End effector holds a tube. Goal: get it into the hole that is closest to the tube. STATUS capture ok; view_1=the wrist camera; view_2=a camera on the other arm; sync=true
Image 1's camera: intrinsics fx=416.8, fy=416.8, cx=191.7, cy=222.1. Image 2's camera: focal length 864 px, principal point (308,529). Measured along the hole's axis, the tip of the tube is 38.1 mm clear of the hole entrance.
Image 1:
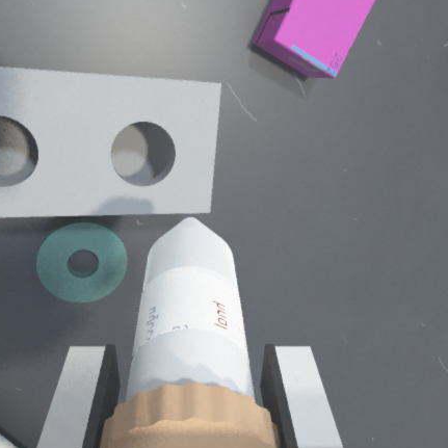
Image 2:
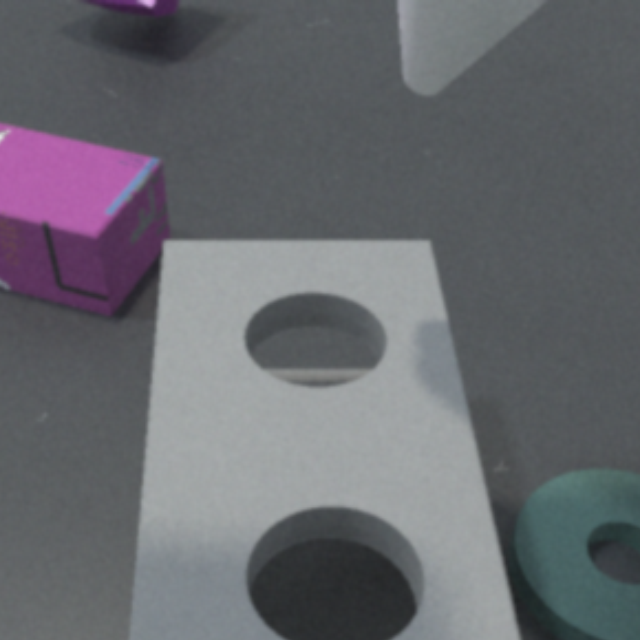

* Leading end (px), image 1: (190,225)
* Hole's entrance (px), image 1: (143,154)
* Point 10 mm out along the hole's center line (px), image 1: (148,160)
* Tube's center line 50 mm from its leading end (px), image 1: (190,358)
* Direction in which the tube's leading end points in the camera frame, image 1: [0.00, -0.50, 0.87]
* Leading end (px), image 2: (422,80)
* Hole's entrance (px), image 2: (315,337)
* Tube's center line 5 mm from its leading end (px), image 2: (435,48)
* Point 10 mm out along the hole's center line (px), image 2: (318,287)
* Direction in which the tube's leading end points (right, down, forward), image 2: [-0.23, 0.38, 0.90]
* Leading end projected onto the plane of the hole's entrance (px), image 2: (391,306)
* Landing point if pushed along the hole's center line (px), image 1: (163,190)

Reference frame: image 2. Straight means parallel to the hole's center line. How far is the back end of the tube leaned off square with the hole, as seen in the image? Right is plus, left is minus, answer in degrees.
13°

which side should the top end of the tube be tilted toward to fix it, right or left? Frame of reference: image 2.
left

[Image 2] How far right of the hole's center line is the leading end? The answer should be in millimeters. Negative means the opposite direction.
12

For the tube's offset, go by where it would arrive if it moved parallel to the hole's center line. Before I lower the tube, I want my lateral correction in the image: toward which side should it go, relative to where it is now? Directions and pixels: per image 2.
The left.

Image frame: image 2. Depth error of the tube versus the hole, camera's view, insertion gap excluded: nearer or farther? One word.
farther

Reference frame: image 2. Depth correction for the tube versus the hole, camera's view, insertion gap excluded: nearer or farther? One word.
nearer

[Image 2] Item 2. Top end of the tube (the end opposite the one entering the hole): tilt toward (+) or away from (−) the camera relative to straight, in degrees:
13°

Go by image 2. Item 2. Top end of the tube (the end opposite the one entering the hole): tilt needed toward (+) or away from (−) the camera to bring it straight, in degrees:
-13°
